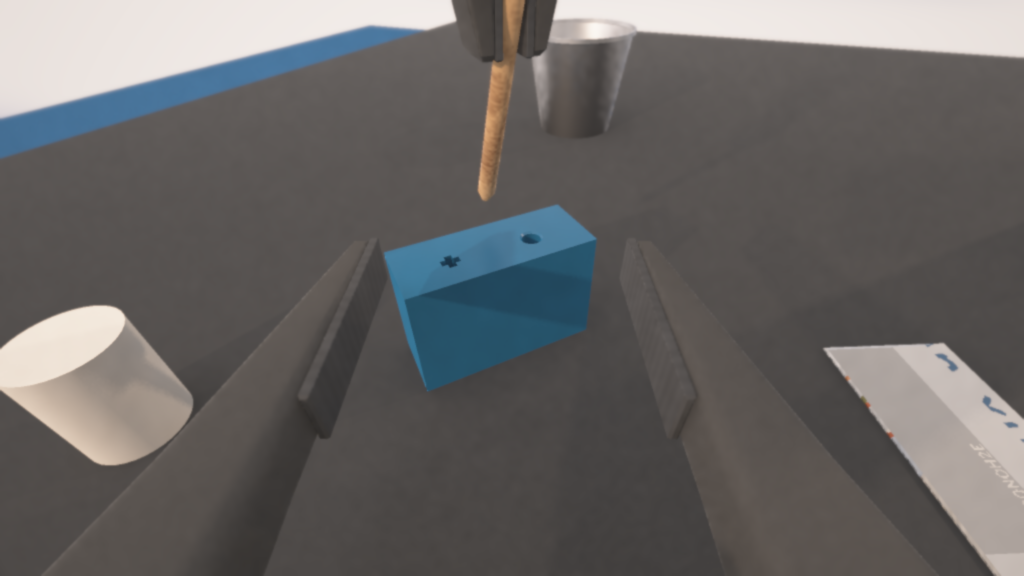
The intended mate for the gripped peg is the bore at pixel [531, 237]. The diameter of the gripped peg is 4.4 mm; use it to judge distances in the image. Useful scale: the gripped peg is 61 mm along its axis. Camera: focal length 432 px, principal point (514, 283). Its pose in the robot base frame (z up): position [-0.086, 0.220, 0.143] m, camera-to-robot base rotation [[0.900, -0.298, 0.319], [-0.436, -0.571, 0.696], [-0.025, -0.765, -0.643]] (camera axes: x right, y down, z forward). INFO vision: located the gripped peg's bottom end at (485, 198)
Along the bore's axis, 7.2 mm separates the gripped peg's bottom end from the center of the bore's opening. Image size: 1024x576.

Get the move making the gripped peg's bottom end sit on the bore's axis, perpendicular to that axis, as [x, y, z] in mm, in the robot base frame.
[7.1, -12.7, 0.0]
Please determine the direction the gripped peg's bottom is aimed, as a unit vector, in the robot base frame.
[-0.06, 0.28, -0.96]
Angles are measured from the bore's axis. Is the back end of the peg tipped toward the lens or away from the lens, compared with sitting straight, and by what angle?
Toward the lens, 13°
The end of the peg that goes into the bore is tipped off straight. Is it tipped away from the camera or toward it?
away
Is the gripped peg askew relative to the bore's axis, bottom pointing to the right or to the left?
left
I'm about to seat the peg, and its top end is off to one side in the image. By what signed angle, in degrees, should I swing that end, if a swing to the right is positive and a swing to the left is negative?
-10°
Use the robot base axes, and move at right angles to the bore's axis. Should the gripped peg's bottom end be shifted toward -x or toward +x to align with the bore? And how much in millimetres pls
7 mm +x
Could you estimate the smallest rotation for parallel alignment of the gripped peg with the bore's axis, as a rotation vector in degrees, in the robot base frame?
[-16, -4, 0]
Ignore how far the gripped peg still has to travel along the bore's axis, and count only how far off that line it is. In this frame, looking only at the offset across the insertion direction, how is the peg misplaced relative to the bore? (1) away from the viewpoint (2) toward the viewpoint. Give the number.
1
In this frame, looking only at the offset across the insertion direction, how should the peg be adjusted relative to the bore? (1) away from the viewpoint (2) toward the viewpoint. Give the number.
2
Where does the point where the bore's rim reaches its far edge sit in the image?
(530, 232)
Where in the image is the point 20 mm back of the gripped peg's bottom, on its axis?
(494, 133)
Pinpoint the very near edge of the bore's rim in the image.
(531, 242)
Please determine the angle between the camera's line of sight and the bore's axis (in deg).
56
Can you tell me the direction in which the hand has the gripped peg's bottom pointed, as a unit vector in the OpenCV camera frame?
[-0.15, 0.60, 0.79]
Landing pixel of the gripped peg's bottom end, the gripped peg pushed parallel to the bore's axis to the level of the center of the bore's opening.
(487, 221)
